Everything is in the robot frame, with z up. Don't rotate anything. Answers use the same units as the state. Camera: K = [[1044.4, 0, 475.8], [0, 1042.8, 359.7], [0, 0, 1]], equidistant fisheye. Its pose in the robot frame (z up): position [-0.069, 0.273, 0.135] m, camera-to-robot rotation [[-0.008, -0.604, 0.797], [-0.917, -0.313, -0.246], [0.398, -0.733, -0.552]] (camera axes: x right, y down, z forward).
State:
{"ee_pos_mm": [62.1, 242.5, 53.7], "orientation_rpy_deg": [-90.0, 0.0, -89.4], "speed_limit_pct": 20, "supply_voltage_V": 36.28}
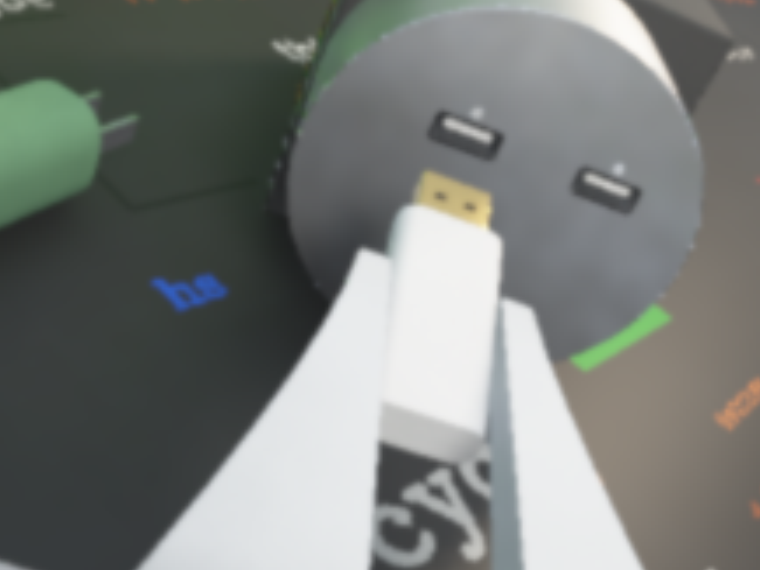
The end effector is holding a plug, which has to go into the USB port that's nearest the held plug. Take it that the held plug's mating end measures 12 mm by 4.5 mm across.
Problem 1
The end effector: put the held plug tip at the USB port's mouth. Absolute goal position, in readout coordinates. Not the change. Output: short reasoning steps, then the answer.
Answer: Now at [62.1, 242.5, 53.7]
Move by [27.5, -2.9, -1.3]
x: 62.1 + 27.5 = 89.6
y: 242.5 - 2.9 = 239.6
z: 53.7 - 1.3 = 52.4
Answer: [89.6, 239.6, 52.4]
